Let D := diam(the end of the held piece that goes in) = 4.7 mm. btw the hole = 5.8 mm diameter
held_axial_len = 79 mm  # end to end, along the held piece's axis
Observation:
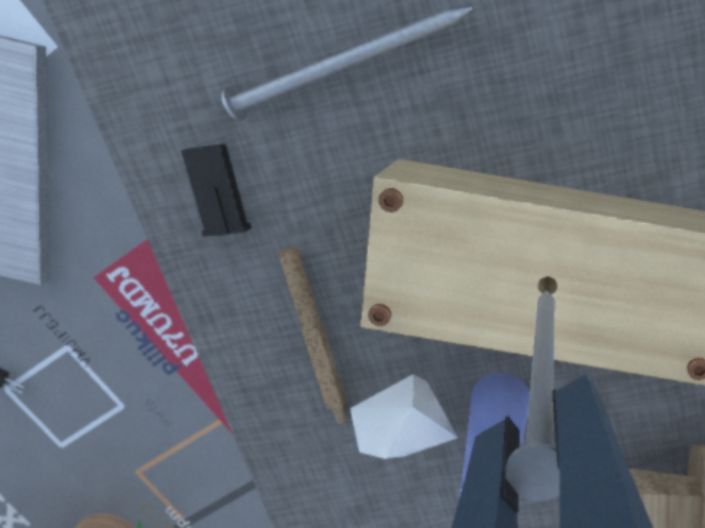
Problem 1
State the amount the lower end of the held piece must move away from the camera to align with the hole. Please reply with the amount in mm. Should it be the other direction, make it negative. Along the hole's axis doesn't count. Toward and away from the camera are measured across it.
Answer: +0.5
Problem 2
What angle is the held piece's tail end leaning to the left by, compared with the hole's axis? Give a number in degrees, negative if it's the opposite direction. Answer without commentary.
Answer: 0
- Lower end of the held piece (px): [546, 292]
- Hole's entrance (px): [547, 286]
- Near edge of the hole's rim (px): [548, 276]
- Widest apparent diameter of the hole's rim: 20 px
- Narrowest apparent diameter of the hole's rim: 19 px
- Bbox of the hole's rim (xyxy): [537, 276, 557, 295]
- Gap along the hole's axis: 6.0 mm
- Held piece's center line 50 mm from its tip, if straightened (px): [542, 382]
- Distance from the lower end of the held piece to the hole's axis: 0.5 mm
